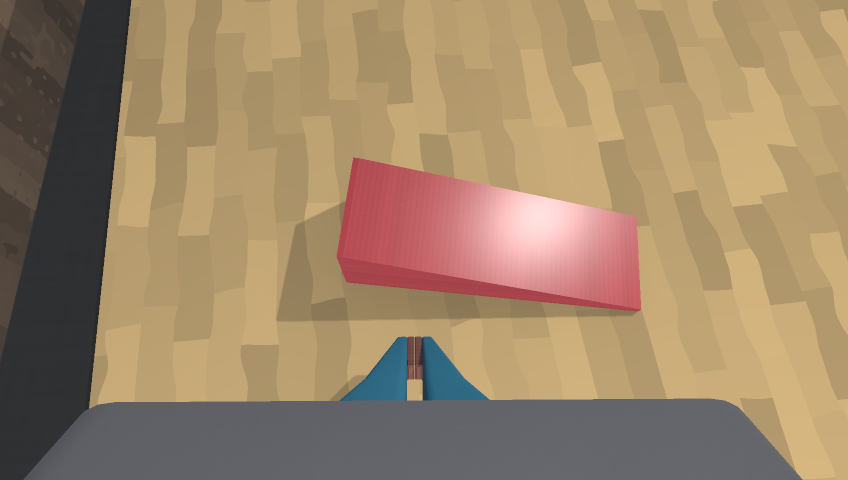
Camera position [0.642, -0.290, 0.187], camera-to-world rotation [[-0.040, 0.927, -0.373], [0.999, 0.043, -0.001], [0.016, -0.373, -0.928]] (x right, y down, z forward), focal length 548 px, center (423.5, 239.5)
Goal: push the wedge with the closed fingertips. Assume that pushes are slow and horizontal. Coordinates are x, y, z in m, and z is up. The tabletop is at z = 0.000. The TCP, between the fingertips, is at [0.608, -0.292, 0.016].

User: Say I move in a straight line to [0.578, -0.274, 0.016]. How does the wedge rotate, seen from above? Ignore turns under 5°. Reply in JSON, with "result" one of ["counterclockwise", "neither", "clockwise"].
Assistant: {"result": "counterclockwise"}

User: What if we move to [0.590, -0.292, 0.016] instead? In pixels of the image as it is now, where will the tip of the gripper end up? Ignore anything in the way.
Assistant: [417, 286]

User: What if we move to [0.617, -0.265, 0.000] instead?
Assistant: [493, 382]

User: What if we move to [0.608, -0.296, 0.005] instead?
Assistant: [401, 348]

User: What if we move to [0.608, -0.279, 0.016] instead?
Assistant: [456, 344]

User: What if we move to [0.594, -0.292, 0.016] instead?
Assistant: [416, 298]

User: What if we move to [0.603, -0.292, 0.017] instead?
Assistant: [415, 326]
